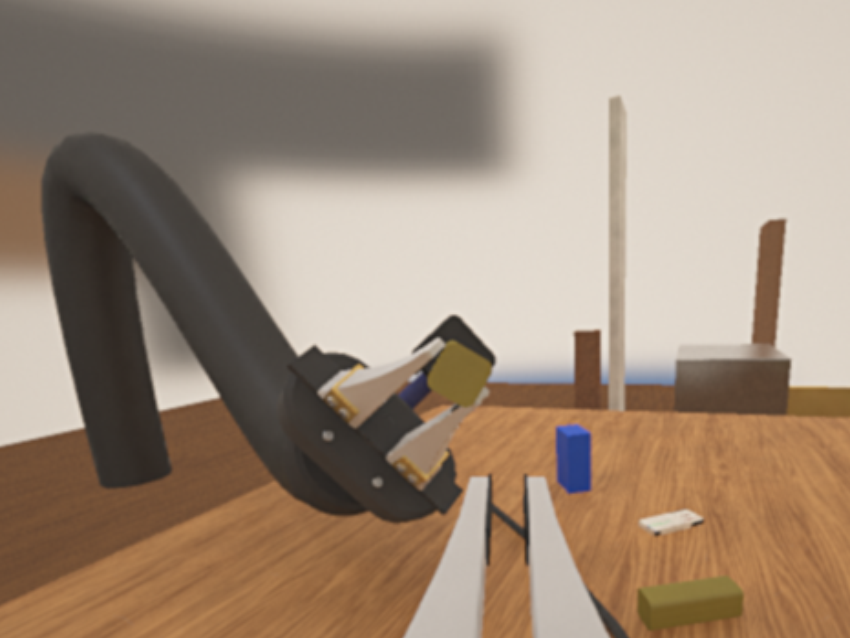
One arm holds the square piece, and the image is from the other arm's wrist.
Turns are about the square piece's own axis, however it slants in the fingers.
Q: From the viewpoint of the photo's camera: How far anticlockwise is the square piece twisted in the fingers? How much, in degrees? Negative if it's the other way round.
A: 17
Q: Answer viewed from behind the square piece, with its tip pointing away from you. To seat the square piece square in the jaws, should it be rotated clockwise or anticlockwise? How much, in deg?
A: anticlockwise, 17 degrees
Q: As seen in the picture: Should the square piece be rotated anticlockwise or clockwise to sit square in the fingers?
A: clockwise
